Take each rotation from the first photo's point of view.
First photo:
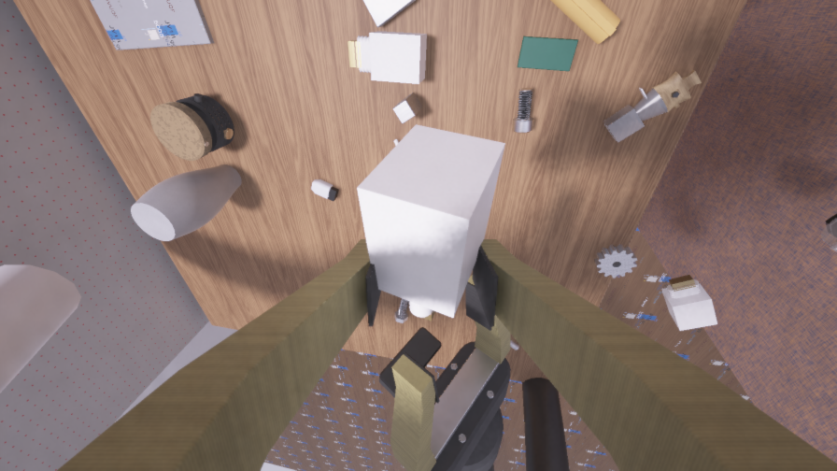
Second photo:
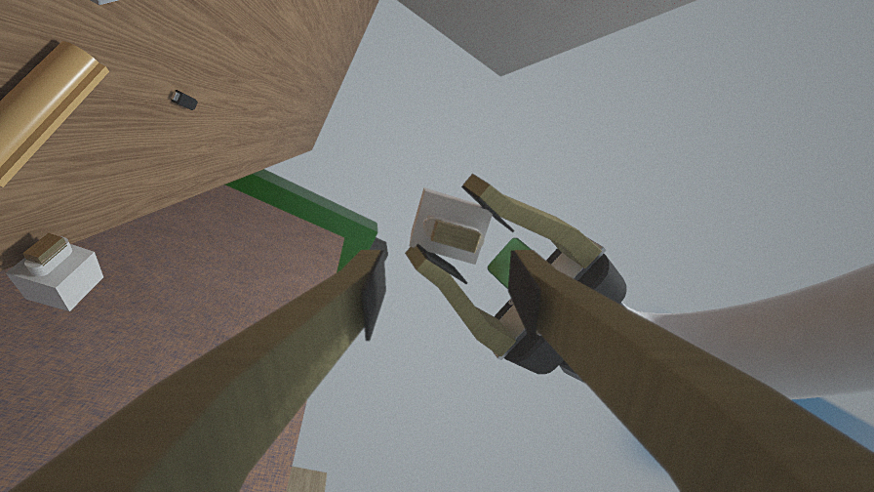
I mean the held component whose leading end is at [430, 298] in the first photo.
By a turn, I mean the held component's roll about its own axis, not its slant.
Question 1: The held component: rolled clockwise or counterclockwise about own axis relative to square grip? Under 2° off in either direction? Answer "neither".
Clockwise
